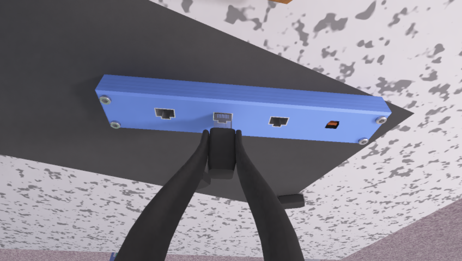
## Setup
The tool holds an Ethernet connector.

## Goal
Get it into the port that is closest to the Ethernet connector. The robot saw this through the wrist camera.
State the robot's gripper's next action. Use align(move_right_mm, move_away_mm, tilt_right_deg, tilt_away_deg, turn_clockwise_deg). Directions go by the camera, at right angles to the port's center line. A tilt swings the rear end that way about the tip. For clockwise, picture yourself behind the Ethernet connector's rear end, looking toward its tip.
align(0.0, 0.0, -1, 0, 0)
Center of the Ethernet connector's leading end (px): [222, 117]
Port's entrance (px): [222, 116]
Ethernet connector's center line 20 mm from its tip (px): [222, 140]
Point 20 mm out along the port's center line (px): [221, 139]
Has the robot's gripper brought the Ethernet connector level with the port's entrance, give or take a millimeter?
Yes
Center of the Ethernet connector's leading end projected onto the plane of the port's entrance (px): [222, 116]
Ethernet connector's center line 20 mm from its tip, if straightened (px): [221, 140]
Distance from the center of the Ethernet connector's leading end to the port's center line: 0.0 mm
